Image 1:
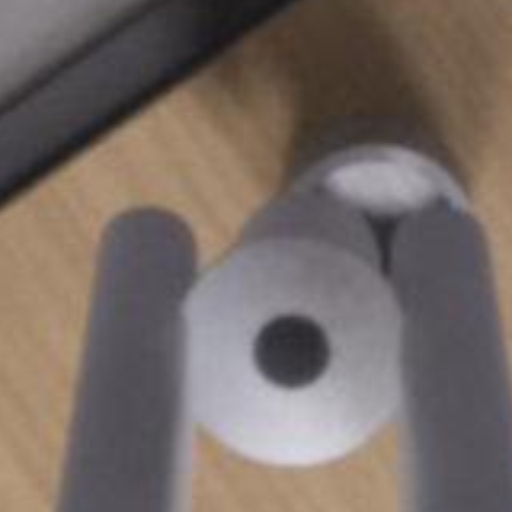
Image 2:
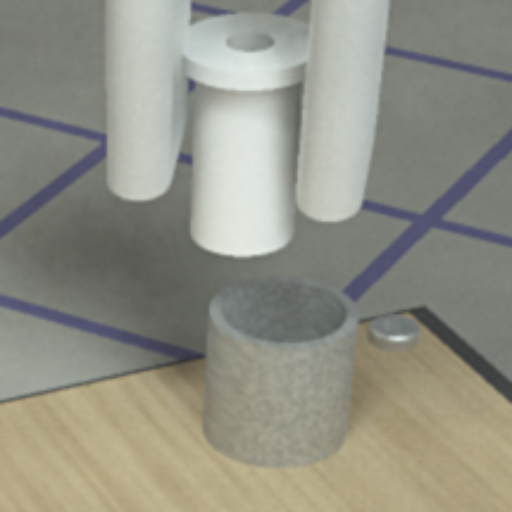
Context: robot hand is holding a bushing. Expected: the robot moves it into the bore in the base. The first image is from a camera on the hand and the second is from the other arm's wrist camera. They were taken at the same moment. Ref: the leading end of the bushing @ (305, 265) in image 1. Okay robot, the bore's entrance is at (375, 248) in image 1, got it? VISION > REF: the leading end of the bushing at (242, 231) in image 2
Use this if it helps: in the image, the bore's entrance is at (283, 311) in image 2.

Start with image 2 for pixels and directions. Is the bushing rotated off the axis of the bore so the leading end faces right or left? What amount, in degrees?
right, 1°

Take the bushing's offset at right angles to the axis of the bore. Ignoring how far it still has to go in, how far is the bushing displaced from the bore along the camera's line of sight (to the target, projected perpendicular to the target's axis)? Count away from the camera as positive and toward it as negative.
+1 mm
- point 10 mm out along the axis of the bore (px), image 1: (377, 280)
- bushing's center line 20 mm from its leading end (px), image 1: (293, 340)
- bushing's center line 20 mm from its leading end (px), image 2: (249, 64)
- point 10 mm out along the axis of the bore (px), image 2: (290, 233)
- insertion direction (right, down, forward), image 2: [0.03, 0.77, 0.63]
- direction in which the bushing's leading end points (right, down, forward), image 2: [0.05, 0.77, 0.63]
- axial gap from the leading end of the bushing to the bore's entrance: 9 mm
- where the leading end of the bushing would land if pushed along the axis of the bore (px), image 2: (236, 303)
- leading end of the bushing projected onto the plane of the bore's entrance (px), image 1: (307, 236)

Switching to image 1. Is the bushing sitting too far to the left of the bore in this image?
Yes

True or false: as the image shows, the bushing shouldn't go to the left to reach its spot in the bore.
True

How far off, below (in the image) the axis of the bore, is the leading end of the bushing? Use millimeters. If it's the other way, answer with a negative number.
-1

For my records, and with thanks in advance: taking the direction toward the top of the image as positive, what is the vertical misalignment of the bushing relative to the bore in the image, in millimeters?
+1 mm
